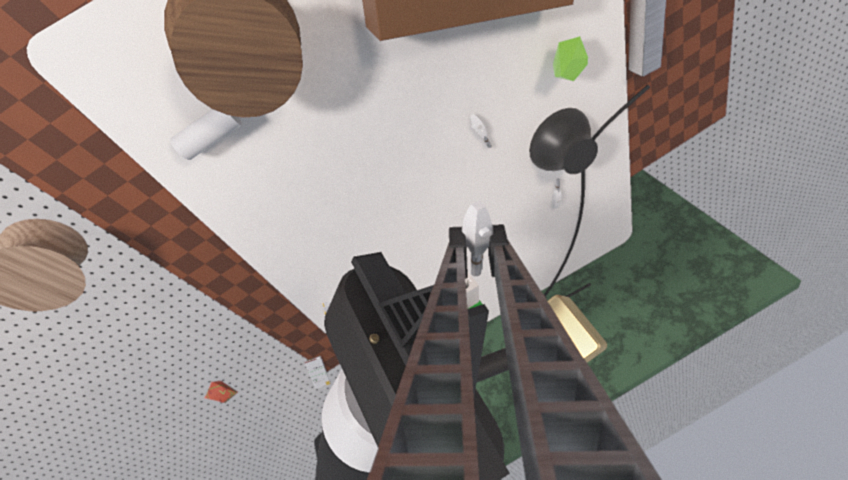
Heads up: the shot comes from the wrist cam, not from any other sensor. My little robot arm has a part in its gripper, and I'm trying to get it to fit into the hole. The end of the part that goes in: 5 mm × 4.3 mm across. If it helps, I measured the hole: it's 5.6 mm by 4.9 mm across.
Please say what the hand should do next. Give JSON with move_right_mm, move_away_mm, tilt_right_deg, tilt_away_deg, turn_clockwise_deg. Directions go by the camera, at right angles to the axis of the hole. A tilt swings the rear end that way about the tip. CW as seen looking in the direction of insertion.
{"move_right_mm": -5.1, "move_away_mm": -1.0, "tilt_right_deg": -1, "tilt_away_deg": -1, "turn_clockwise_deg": -2}
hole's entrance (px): [463, 283]
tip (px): [475, 272]
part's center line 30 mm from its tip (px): [477, 224]
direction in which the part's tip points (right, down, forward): [0.08, 0.60, 0.80]
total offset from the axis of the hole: 5.2 mm
